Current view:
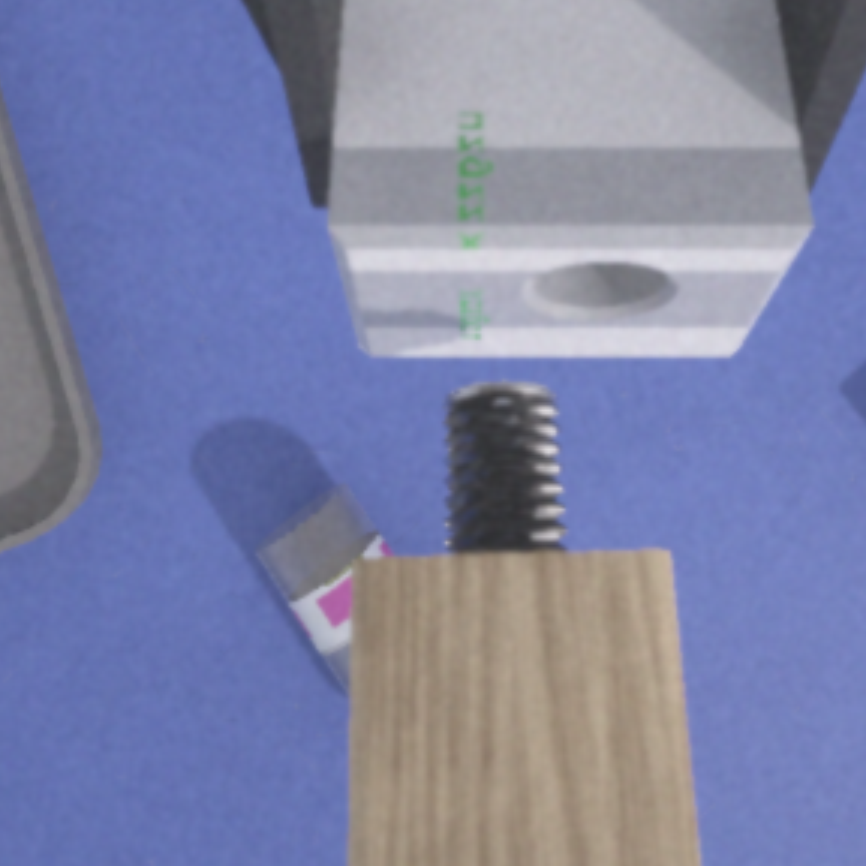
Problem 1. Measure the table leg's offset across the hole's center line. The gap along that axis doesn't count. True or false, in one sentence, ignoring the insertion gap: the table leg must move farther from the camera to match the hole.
False, it must not move farther from the camera.

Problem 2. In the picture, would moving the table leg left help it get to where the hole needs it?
No

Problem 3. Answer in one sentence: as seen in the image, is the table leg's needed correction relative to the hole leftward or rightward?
Its needed correction is rightward.

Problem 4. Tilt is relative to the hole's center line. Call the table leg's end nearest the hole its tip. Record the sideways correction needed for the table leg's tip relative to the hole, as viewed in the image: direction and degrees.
Right, 2°

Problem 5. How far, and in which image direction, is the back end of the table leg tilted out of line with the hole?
2° to the right
